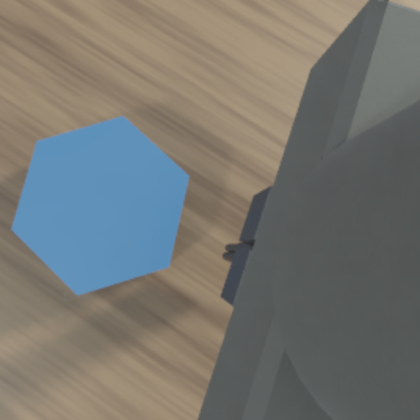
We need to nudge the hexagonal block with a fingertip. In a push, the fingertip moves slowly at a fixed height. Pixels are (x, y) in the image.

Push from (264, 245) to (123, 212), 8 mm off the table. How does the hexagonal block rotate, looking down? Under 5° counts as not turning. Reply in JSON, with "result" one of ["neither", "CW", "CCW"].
{"result": "neither"}
